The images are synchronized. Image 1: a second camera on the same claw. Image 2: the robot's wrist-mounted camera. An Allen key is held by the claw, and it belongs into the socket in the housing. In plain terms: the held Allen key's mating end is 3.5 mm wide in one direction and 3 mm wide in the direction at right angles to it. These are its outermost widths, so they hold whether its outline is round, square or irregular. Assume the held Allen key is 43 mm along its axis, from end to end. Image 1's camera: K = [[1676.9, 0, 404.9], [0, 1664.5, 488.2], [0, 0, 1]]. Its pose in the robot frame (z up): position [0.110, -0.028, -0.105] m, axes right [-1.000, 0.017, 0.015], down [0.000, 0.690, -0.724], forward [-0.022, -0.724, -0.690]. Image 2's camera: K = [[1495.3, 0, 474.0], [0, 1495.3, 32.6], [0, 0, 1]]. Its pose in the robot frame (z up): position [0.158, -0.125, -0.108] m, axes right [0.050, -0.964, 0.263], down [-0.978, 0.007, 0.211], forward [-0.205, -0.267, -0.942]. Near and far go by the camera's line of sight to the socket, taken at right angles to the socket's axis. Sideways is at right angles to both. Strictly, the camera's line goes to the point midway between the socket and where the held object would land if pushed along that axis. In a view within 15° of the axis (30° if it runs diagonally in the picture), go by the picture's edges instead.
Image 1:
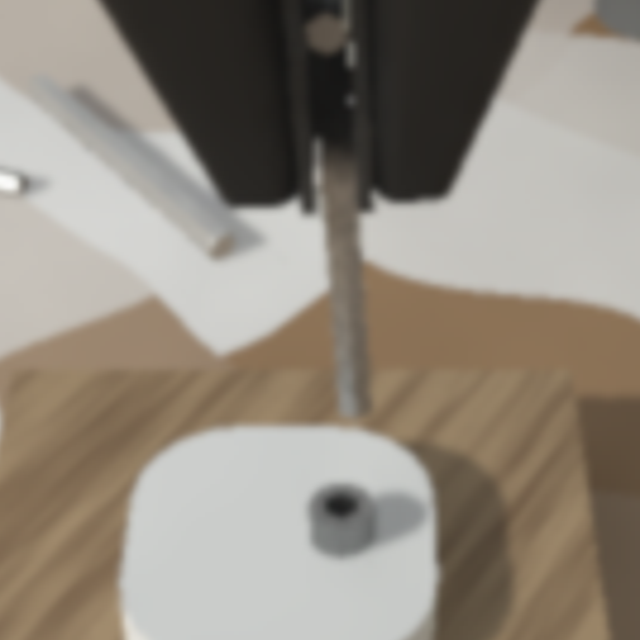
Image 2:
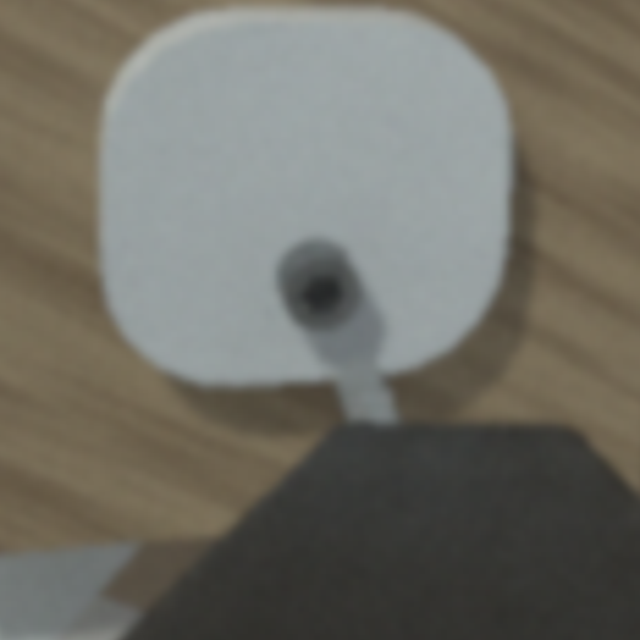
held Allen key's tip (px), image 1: [356, 408]
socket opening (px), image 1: [341, 505]
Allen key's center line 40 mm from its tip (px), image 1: [327, 33]
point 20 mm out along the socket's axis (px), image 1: [338, 347]
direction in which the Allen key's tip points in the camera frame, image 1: [0.03, 0.68, 0.73]
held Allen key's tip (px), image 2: [359, 375]
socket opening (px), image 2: [323, 294]
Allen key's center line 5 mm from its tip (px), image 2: [369, 403]
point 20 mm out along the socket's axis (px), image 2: [372, 405]
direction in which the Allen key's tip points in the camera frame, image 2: [-0.21, -0.16, 0.96]
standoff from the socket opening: 12.1 mm
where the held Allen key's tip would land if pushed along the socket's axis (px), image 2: [330, 311]
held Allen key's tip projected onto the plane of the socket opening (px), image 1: [356, 500]
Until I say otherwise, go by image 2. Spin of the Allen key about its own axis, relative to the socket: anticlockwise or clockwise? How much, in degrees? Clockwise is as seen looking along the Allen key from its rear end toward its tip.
Hard to tell from this view: somewhere between 4.0 degrees clockwise and 29.0 degrees anticlockwise. A closer look or another angle would help.
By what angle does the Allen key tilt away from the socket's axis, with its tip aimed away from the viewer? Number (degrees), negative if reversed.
3.9
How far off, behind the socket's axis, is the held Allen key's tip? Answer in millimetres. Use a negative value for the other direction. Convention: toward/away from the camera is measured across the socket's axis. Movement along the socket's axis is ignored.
1.6
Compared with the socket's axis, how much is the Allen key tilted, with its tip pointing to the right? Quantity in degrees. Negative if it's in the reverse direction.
1.9
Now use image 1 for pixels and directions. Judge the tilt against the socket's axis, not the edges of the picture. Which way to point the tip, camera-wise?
Toward the camera.
